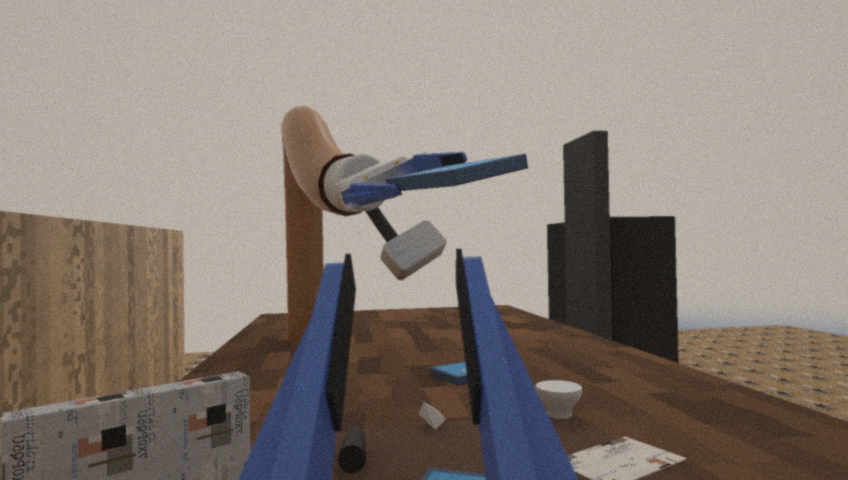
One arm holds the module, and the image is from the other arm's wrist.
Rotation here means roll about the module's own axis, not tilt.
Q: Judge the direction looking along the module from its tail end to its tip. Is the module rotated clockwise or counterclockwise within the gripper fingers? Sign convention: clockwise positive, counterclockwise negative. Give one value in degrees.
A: -12
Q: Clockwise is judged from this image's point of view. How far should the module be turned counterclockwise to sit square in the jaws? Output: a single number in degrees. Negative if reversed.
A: 12
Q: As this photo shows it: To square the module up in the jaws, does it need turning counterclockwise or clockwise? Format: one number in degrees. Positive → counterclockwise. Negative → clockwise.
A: 12
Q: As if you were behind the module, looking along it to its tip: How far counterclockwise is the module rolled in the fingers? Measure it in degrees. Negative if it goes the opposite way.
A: 12
